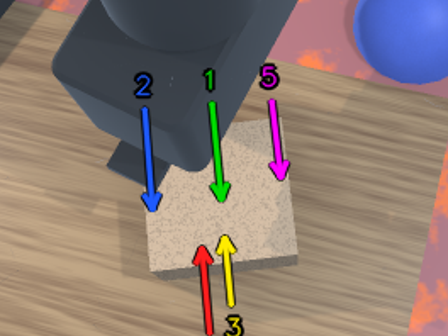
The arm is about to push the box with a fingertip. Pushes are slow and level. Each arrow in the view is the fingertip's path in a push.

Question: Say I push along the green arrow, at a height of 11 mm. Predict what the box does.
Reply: It slides along with almost no turn.
